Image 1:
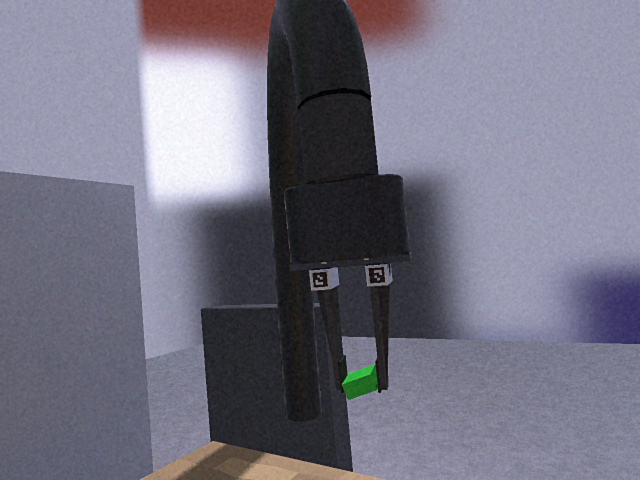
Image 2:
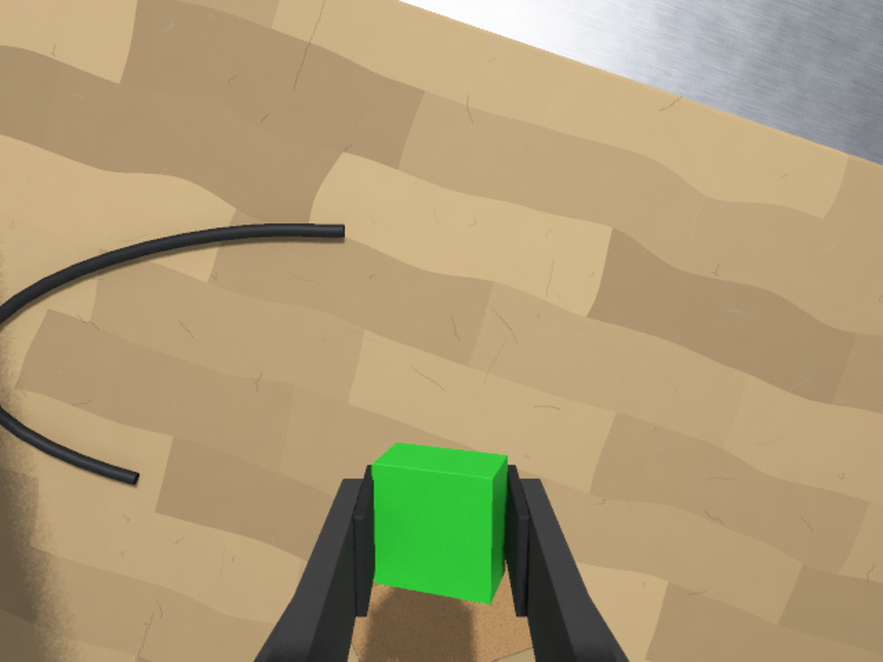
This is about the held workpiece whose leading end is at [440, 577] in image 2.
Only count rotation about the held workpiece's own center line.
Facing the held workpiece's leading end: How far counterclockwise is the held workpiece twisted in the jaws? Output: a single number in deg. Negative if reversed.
18
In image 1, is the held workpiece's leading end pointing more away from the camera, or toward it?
Toward
